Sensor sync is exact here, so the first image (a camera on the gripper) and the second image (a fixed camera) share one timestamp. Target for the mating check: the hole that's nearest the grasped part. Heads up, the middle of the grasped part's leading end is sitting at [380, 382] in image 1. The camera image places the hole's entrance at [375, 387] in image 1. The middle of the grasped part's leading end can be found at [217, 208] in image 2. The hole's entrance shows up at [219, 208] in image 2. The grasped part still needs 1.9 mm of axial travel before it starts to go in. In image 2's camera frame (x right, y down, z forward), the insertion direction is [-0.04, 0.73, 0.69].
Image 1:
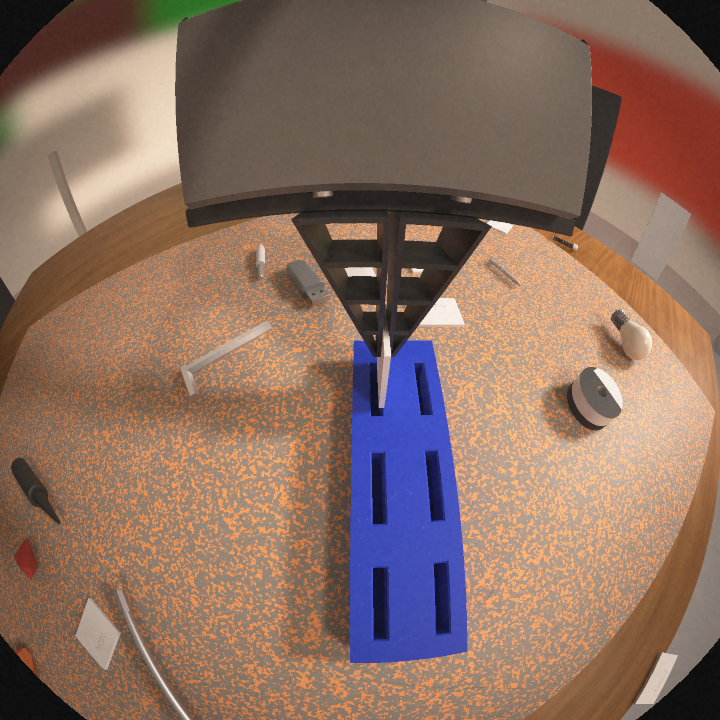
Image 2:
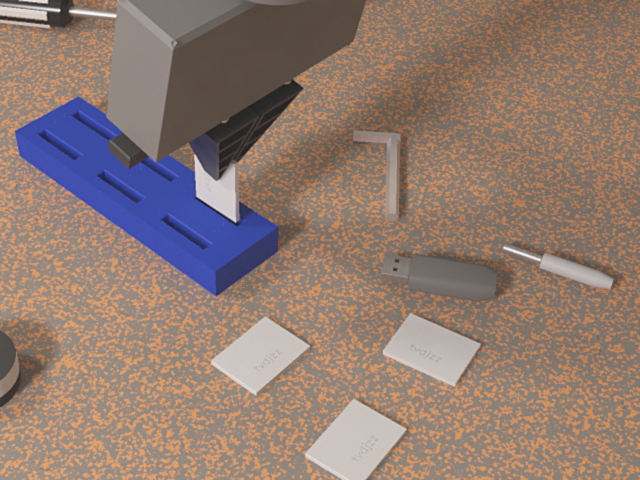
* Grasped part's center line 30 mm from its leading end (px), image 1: [384, 331]
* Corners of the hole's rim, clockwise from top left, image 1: [369, 362], [379, 362], [382, 415], [370, 415]
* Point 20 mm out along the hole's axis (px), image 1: [377, 356]
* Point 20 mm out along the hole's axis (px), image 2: [218, 173]
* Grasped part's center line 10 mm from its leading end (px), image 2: [217, 190]
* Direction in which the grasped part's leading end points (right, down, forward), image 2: [-0.04, 0.73, 0.69]
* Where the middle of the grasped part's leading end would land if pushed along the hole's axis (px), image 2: [217, 211]
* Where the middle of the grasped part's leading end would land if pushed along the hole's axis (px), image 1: [380, 385]
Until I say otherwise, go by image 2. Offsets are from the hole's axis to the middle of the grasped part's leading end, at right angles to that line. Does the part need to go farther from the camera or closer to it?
Farther from the camera, by 1.9 mm.
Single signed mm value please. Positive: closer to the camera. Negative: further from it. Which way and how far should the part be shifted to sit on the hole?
-1.9
